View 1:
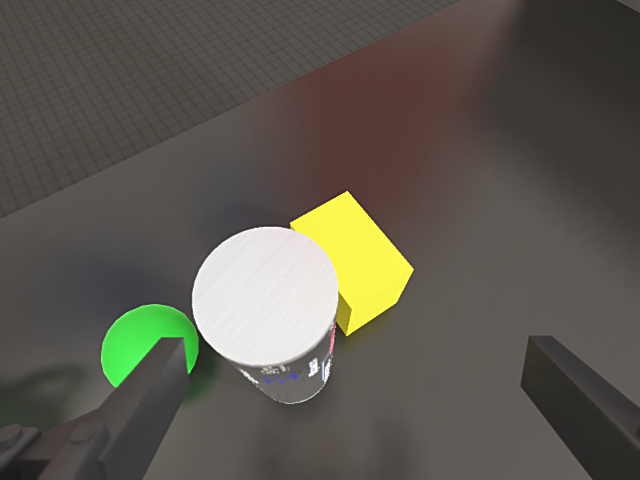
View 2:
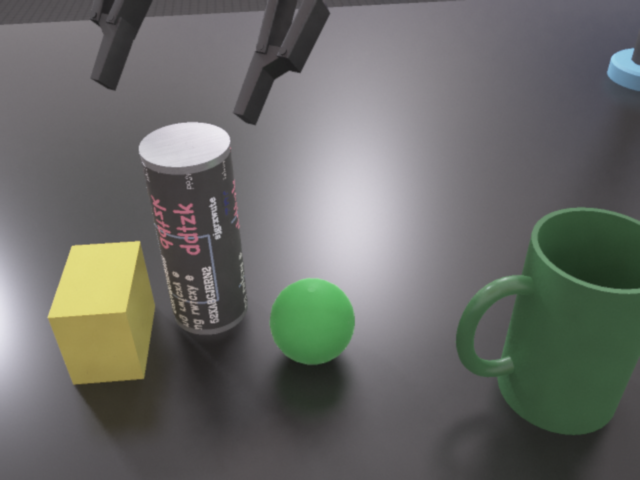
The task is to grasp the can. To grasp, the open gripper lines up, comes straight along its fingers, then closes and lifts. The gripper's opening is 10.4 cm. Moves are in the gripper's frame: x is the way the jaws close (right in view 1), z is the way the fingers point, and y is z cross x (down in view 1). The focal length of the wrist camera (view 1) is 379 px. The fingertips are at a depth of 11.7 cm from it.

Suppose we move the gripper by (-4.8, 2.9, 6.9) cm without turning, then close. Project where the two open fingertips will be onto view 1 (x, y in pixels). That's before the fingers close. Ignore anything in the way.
(144, 330) and (349, 330)

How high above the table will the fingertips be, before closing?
7.4 cm

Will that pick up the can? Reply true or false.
true
